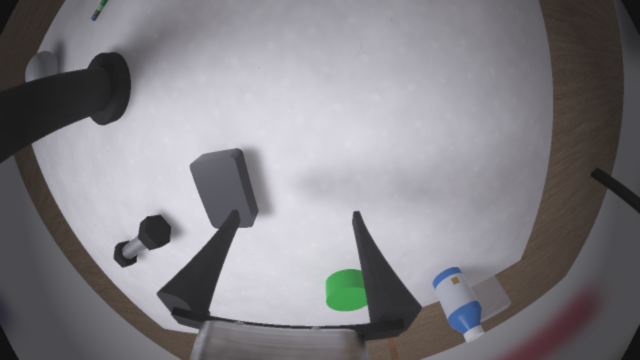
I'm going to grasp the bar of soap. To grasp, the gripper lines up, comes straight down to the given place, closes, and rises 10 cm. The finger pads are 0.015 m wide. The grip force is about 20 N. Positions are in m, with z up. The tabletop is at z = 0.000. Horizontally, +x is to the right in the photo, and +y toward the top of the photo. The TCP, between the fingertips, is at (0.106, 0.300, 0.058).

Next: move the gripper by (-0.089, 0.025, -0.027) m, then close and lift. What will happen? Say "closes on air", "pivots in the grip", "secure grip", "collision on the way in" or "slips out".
closes on air

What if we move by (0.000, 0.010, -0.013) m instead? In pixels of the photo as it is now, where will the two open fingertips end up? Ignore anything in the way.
(241, 197) and (351, 198)

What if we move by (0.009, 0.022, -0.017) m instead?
(250, 182) and (362, 183)

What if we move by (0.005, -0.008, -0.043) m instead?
(257, 197) and (350, 198)

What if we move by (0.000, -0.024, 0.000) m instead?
(245, 238) and (350, 239)
